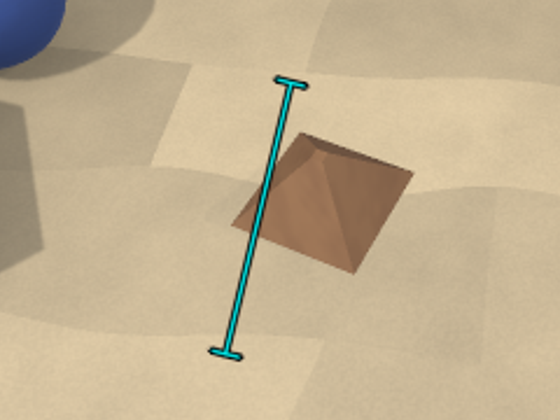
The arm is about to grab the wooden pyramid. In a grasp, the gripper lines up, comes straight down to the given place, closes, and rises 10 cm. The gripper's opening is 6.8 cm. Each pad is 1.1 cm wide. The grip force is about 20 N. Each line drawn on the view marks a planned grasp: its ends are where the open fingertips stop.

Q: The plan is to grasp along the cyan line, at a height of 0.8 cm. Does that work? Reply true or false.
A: false
